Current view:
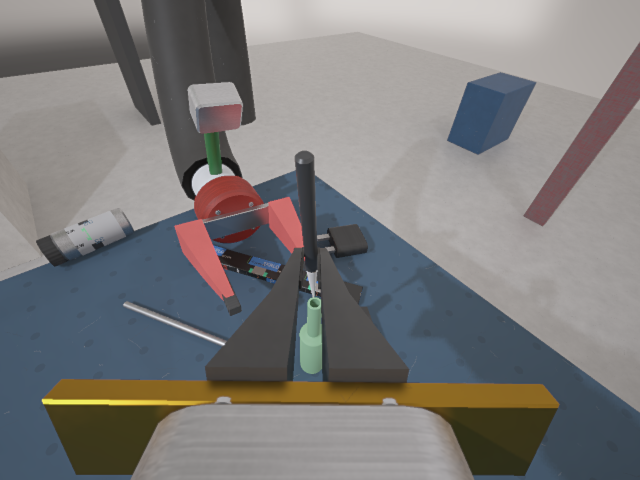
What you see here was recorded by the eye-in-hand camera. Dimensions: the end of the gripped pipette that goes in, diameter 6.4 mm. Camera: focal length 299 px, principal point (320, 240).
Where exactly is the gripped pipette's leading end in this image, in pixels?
(313, 296)
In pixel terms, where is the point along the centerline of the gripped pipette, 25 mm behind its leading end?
(312, 278)
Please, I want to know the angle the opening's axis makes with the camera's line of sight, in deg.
33
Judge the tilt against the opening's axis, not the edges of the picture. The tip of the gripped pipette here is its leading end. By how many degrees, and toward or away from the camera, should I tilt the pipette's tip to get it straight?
10 degrees, toward the camera.
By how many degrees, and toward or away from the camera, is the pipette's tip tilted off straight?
10 degrees, away from the camera.
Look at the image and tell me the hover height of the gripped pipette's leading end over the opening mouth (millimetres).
8.0
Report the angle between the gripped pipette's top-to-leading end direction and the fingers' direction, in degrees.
58
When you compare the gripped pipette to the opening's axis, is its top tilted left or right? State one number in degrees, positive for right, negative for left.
-3
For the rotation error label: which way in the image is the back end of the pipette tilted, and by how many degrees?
Left, 3°
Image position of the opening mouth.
(314, 303)
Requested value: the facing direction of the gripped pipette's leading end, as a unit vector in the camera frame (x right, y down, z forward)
[0.01, 0.58, 0.82]
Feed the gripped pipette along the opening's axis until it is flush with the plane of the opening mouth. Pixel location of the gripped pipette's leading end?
(313, 303)
